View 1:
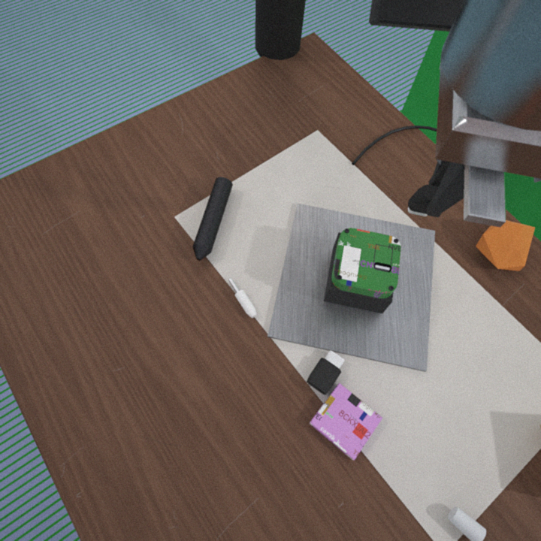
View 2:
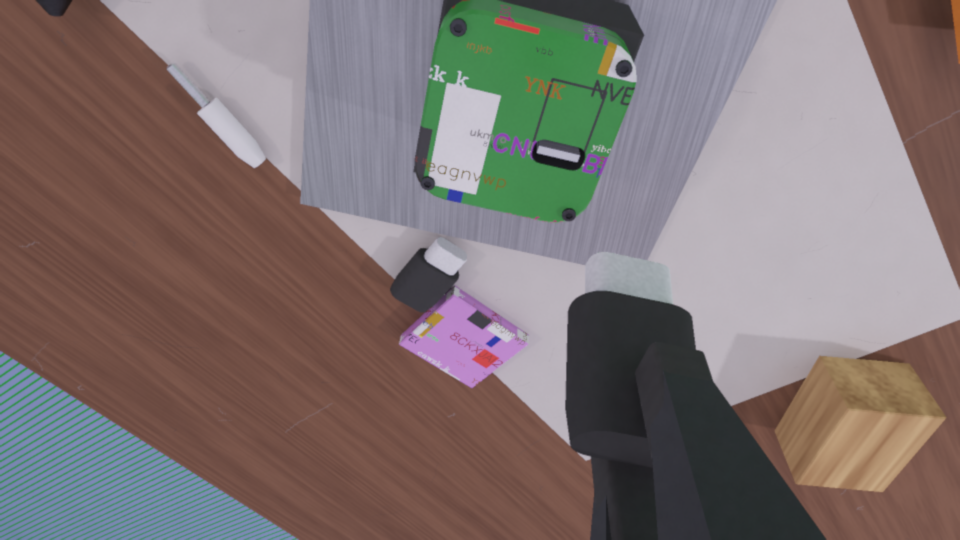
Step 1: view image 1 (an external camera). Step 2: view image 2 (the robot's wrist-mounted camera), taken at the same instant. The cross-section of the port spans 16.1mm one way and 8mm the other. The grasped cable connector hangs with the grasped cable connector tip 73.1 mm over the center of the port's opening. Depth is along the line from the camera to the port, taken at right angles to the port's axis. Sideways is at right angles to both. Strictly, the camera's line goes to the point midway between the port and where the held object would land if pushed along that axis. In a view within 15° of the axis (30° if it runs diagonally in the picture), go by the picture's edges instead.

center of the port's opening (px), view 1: (382, 267)
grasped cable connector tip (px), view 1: (418, 210)
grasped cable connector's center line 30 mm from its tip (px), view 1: (432, 196)
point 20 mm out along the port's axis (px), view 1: (389, 257)
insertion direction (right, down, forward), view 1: [-0.03, 0.42, 0.91]
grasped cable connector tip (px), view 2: (627, 269)
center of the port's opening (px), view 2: (558, 155)
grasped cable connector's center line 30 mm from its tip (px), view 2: (634, 416)
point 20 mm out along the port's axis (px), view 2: (561, 188)
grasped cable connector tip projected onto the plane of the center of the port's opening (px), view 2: (592, 113)
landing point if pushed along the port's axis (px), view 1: (390, 253)
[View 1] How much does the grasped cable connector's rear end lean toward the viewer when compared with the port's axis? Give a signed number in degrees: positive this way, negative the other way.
+14
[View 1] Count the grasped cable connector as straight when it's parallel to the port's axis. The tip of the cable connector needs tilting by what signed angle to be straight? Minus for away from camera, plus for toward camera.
+14°
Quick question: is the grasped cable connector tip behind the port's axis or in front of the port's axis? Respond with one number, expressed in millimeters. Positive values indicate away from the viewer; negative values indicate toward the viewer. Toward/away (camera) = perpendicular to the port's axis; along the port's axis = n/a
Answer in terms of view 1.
+16.0
